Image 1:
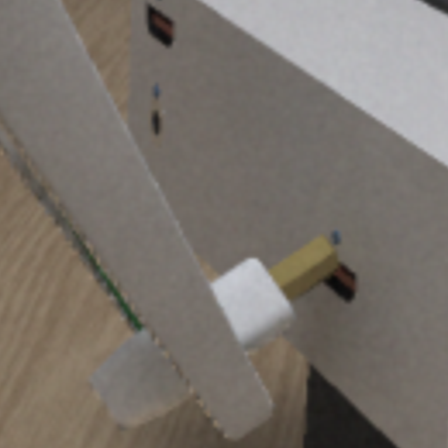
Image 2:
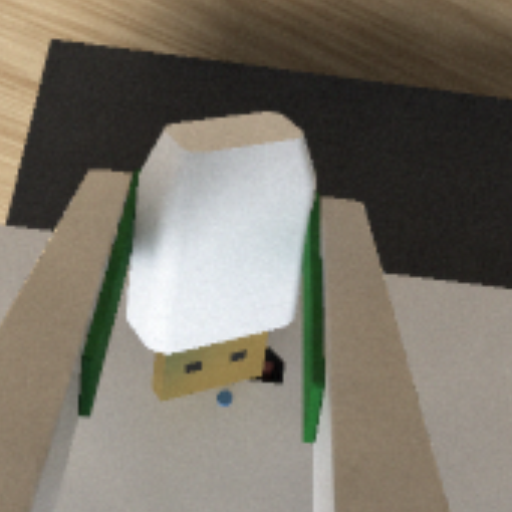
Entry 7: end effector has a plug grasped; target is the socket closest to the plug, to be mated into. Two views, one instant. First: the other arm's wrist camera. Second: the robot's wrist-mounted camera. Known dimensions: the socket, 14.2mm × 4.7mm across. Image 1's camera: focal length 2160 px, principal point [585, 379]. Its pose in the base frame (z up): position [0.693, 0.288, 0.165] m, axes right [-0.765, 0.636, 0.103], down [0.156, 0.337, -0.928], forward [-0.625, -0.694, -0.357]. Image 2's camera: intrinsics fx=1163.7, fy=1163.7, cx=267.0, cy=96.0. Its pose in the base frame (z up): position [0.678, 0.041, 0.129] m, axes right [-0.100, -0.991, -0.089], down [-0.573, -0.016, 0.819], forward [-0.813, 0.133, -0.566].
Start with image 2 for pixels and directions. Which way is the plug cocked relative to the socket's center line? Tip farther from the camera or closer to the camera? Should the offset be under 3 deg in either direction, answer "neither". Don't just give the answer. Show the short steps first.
Tip at [204, 379]
30 mm back along its center line: [230, 166]
If it were straight, that would be at [219, 274]
The difference has a component of 128.7 px farther from the camera
At about 8.16 px/mm, that's 128.7 / 8.16 = 15.8 mm
Its rear end leans asin(15.8 / 30) = 32° that way, so its tip points closer to the camera
=> Closer
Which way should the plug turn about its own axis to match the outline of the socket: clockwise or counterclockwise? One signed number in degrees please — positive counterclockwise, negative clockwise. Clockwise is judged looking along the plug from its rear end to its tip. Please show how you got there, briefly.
Across its tip, its midline runs from [152, 392] to [252, 366]
Matched to the socket, that would run from [148, 372] to [259, 385]
So it's rolled about 31° counterclockwise
=> -31
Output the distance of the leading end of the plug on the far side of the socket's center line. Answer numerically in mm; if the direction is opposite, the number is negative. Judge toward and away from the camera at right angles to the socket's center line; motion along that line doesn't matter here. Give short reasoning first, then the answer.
Image 2: tip at [204, 379], socket at [229, 359]
Image 1: tip at [328, 255], socket at [334, 274]
Let g be the gap along the axis, d the offset away from image 2's camera, and s the offset to the right in image 2
s ≈ -2.7 mm
In image 2 it looks -2.9 mm out along the axis: 0.37 g + 0.93 d + 0.02 s = -2.9
In image 1 it looks 0.7 mm out along the axis: 0.93 g + 0.15 d + 0.35 s = 0.7
Solving: g = 2.4 mm, d = -4.0 mm
=> -4.0
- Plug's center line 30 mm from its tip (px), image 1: [133, 386]
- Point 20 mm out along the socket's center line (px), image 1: [189, 284]
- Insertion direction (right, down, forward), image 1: [0.88, -0.09, 0.48]
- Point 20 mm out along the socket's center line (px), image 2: [241, 294]
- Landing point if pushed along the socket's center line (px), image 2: [203, 385]
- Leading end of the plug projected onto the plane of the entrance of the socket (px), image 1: [345, 254]
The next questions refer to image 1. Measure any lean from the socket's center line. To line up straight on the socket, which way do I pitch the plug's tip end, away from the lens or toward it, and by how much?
Away from the lens, 12°
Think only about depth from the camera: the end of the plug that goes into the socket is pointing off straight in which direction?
Toward the camera
